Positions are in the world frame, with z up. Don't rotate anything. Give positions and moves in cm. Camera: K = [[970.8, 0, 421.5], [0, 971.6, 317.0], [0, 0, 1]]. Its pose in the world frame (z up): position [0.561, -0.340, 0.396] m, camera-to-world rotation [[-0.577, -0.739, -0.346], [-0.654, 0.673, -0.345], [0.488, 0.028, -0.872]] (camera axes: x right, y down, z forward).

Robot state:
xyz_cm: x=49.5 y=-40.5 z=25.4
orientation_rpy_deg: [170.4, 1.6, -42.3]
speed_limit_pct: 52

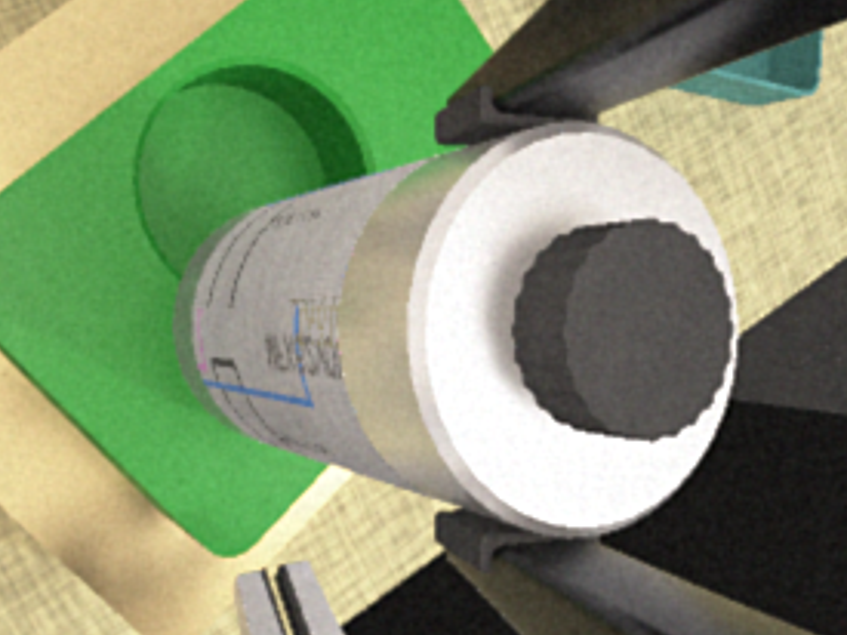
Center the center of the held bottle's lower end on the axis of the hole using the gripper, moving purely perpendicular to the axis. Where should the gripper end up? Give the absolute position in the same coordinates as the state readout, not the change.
x=52.5 y=-42.6 z=25.4
